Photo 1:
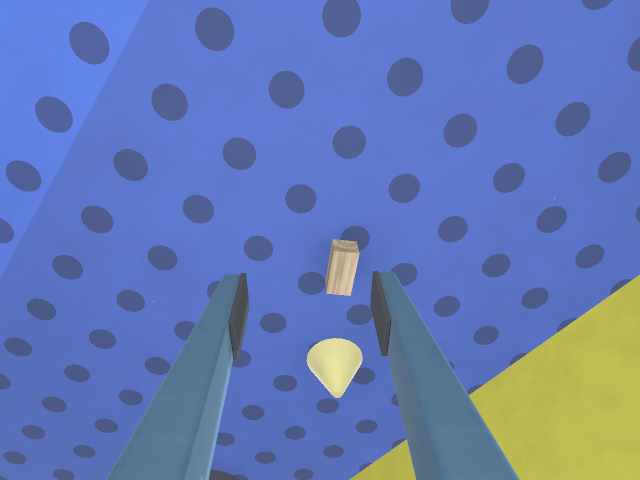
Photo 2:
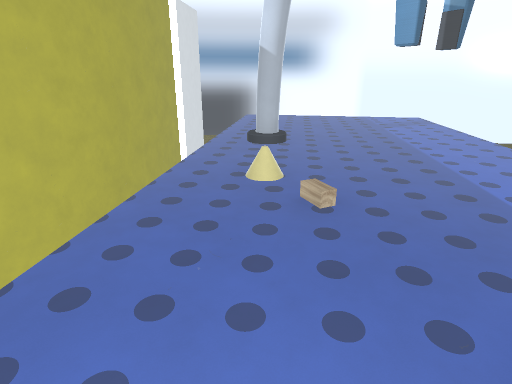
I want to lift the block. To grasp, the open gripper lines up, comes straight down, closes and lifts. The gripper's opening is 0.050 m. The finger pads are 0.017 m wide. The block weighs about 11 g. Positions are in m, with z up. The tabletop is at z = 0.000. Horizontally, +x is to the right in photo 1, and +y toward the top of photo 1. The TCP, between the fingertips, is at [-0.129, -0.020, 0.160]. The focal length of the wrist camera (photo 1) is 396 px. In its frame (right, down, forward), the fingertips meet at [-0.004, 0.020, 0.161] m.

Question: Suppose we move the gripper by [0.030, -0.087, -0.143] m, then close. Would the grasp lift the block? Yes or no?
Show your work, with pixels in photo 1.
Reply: Open fingertips: [315, 272] and [375, 271]
Their height above the table: 0.017 m
Way in: clear.
The fingers overlap it by 0.003 m from their tips.
Width at the pads: 0.022 m
Once gripped, the pads press on it head-on.
Weight: about 11 g
Center of mass: [341, 267], 0.000 m horizontally from the middle of where it's gripped
The pads can hold that.
Answer: Yes

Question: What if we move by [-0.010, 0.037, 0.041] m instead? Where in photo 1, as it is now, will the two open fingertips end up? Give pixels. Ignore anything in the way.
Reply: [179, 267] and [365, 264]

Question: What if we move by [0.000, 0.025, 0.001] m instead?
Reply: [241, 236] and [376, 234]

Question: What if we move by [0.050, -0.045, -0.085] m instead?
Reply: [348, 267] and [424, 266]

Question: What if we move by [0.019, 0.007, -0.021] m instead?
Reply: [295, 247] and [407, 245]

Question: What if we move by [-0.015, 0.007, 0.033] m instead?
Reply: [186, 333] and [342, 330]

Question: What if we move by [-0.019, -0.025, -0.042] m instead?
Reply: [226, 280] and [321, 279]

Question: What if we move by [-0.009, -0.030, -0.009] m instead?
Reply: [237, 330] and [345, 328]

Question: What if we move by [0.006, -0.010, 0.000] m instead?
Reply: [263, 308] and [383, 306]
